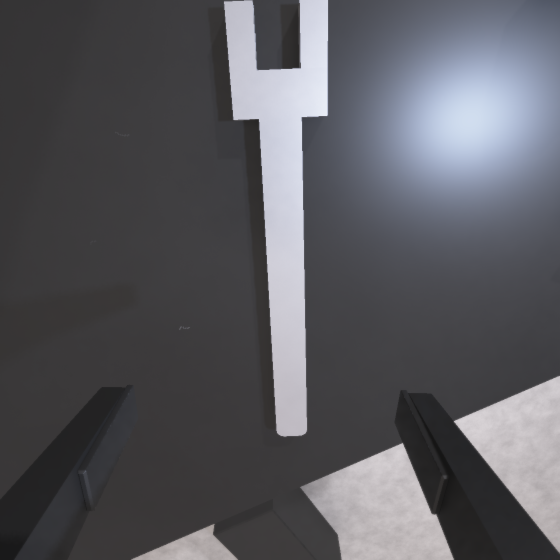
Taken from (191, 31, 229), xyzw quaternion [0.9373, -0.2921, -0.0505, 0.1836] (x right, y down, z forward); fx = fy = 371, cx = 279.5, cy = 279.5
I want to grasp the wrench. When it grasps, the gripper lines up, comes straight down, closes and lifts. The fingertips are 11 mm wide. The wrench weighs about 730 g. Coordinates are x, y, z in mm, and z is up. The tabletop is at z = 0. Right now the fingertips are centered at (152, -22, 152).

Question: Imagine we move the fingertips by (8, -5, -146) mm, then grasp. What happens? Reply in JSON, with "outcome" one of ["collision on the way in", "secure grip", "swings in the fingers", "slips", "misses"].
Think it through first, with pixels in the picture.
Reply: Open fingertips: (233, 241) and (341, 244)
Their height above the table: 6 mm
Way in: clear.
The fingers overlap it by 7 mm from their tips.
Width at the pads: 23 mm
Once gripped, the pads press on it head-on.
Weight: about 730 g
Center of mass: (284, 243), 0 mm horizontally from the middle of where it's gripped
The pads can hold that.
Answer: {"outcome": "secure grip"}

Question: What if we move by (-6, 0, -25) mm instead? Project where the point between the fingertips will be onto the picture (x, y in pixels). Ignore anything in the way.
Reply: (253, 359)

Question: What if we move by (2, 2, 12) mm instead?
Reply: (269, 430)

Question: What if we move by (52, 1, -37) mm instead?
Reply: (399, 249)

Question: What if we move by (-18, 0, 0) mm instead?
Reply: (213, 434)

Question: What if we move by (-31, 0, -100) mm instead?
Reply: (223, 300)

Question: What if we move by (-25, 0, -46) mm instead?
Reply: (216, 352)

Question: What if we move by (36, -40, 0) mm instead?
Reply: (460, 437)

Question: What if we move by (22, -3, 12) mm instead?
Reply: (356, 404)
